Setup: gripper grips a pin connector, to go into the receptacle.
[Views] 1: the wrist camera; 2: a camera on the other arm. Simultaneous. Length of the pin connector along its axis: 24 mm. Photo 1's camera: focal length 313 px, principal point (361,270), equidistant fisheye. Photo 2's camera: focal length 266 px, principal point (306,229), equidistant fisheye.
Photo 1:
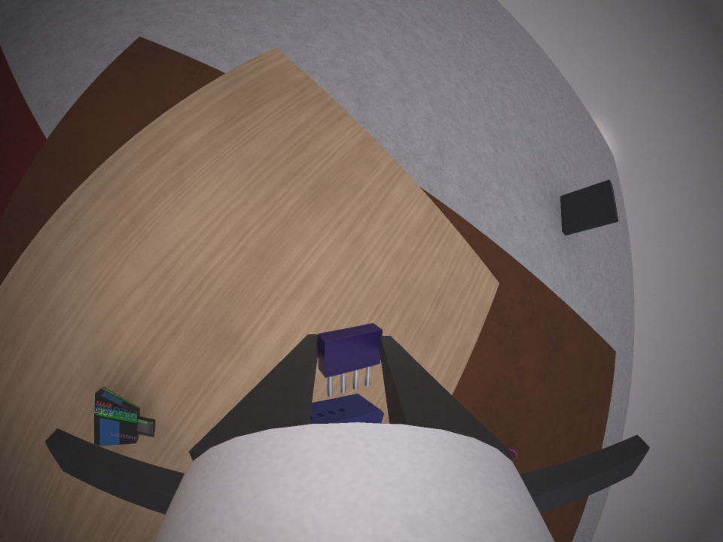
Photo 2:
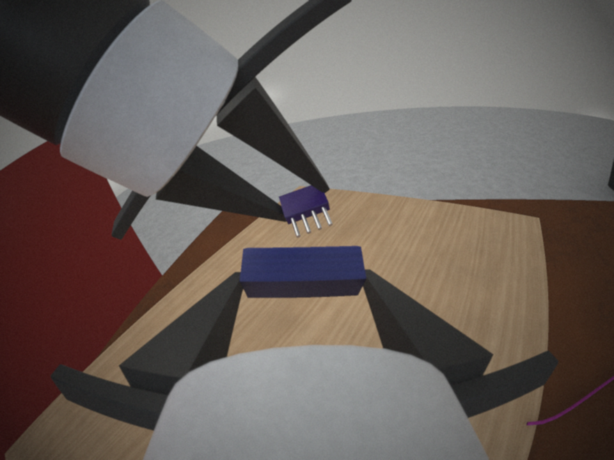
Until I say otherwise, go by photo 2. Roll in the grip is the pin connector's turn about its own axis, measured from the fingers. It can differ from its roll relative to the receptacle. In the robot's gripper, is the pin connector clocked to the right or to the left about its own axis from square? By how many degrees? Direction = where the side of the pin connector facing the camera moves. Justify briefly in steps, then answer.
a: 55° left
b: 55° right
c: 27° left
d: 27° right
Across its leading end, its midline runs from (296,237) to (332,224)
Square in the fingers, that would run from (300,240) to (329,220)
So it's rolled about 27° to the right
So: d
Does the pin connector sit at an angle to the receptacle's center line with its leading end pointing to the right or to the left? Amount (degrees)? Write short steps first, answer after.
Leading end at (314,230)
20 mm back along its center line: (302,198)
If it were straight, that would be at (312,197)
The difference has a component of 10.1 px to the left
At about 2.04 px/mm, that's 10.1 / 2.04 = 5.0 mm
Its tail end leans asin(5.0 / 20) = 14° that way, so its leading end points to the right
So: 14° right
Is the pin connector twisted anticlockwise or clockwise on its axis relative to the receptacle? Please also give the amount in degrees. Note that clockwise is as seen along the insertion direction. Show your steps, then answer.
Across its leading end, its midline runs from (296,237) to (332,224)
Matched to the receptacle, that would run from (296,234) to (332,226)
So it's rolled about 12° clockwise
So: 12° clockwise
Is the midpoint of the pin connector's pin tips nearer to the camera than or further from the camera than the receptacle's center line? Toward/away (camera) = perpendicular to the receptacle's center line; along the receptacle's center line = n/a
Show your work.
Photo 2: leading end at (314,230), receptacle at (301,254)
Photo 1: leading end at (349,389), receptacle at (326,413)
Let g be the gap along the axis, d the offset away from photo 2's camera, and s the offset to the right in photo 2
s ≈ 6.3 mm
In photo 2 it looks 10.6 mm out along the axis: 0.86 g - 0.51 d + 0.02 s = 10.6
In photo 1 it looks 10.3 mm out along the axis: 0.85 g + 0.41 d + 0.35 s = 10.3
Solving: g = 10.7 mm, d = -2.5 mm
So: nearer
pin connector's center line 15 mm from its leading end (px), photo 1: (350,355)
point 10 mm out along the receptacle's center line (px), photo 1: (331,390)
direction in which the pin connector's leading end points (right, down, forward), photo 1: [-0.04, 0.96, 0.26]
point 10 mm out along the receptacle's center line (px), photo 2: (300,235)
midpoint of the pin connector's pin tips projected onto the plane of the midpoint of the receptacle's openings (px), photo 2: (315,251)
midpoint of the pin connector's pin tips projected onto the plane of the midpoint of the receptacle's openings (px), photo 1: (343,413)
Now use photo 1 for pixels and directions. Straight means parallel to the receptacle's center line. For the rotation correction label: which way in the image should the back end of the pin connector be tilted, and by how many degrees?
Right, 10°
